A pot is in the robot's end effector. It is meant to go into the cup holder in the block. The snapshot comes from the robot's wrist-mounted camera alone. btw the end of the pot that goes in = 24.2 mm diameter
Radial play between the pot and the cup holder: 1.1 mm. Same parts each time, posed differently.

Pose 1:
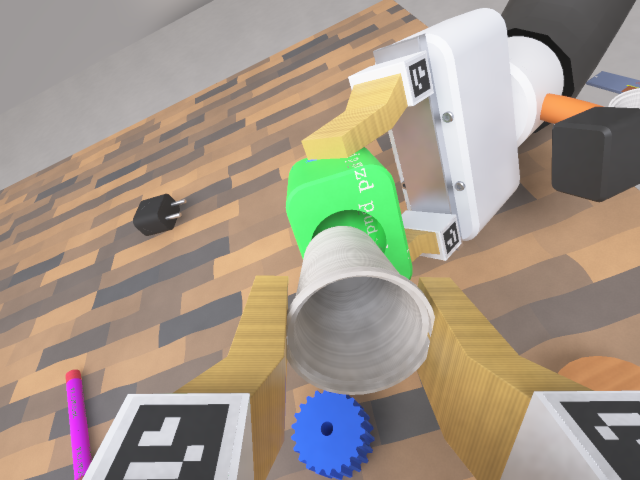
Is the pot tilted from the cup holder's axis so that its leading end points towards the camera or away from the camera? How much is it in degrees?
0°
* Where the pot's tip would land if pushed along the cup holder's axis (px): (338, 247)
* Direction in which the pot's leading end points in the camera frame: [-0.04, -0.41, 0.91]
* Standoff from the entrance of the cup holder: 9 mm

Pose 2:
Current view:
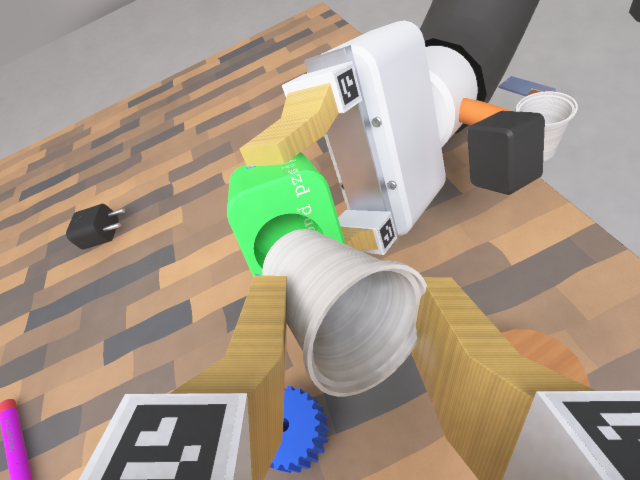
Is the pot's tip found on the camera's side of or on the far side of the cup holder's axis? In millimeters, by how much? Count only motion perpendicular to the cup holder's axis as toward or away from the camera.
Camera's side, 3 mm
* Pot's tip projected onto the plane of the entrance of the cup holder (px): (290, 240)
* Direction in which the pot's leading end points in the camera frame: [-0.49, -0.36, 0.79]
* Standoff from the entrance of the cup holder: 19 mm

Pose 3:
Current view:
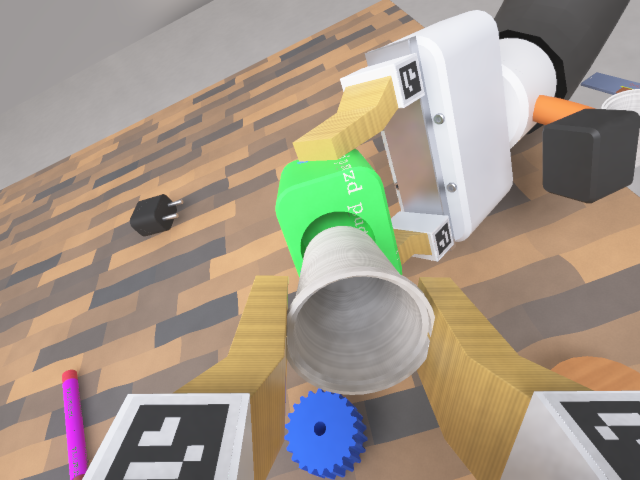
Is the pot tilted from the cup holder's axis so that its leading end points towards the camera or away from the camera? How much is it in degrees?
0°
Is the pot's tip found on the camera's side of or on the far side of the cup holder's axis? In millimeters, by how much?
0 mm
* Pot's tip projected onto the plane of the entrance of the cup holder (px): (338, 246)
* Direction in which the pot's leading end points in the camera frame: [-0.04, -0.41, 0.91]
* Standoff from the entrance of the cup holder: 10 mm

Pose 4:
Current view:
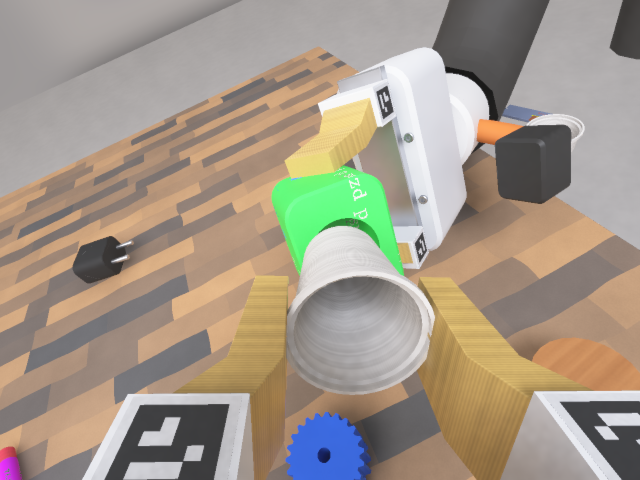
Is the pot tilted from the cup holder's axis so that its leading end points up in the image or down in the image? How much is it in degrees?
Up, 6°
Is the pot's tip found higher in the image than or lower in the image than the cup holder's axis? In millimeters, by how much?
Higher, 2 mm
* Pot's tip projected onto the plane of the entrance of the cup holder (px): (331, 248)
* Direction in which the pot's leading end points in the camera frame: [-0.04, -0.41, 0.91]
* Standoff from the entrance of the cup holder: 12 mm

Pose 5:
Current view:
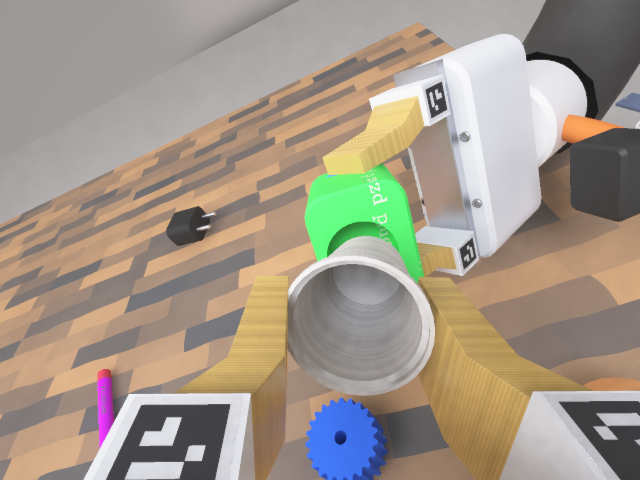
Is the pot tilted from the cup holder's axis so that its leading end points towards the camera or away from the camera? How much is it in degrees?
Away, 8°
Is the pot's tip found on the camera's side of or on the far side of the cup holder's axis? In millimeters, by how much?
Camera's side, 1 mm
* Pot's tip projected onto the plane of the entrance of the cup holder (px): (362, 252)
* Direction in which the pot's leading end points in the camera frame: [0.22, -0.26, 0.94]
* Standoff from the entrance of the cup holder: 15 mm

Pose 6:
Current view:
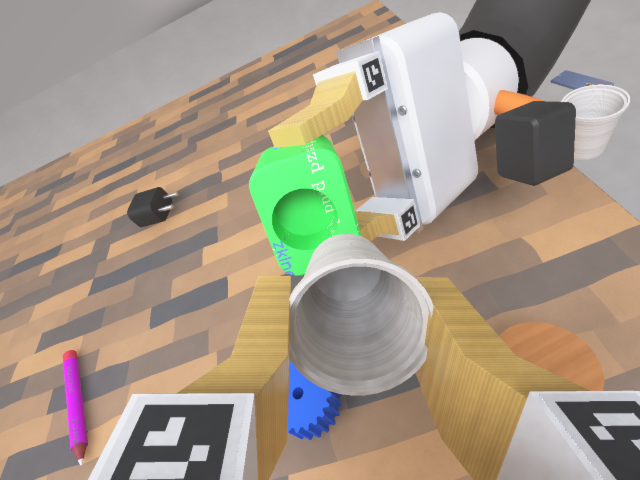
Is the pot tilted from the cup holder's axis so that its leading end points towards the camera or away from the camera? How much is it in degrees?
Away, 8°
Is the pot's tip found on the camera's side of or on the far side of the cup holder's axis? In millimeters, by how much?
Far side, 7 mm
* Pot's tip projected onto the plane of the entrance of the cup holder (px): (336, 231)
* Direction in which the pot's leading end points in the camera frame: [0.01, -0.29, 0.96]
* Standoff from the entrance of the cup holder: 31 mm

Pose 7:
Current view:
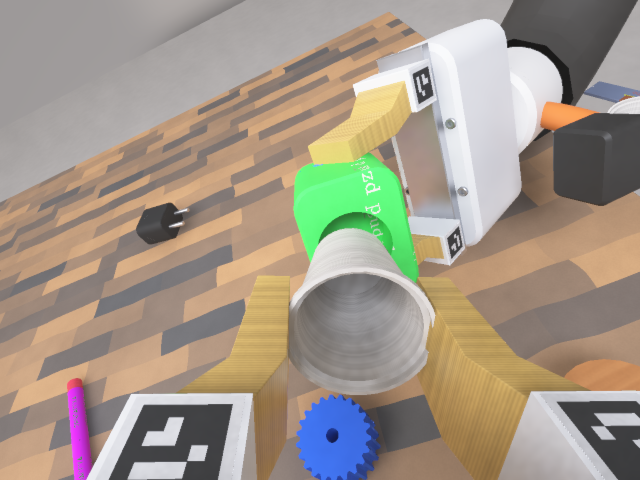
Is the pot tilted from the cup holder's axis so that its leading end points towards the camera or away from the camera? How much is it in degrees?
Away, 2°
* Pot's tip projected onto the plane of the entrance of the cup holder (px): (346, 250)
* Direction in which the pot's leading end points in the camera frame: [0.04, -0.37, 0.93]
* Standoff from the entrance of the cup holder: 10 mm

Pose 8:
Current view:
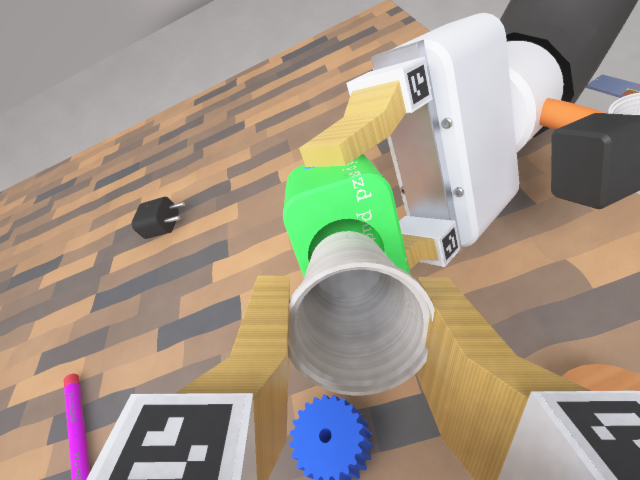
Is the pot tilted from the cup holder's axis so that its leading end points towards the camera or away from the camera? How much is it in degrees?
Away, 6°
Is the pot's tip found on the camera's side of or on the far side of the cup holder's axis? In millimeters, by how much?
0 mm
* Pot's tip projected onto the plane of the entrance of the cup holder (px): (344, 256)
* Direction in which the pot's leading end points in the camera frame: [0.01, -0.33, 0.94]
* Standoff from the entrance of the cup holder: 7 mm
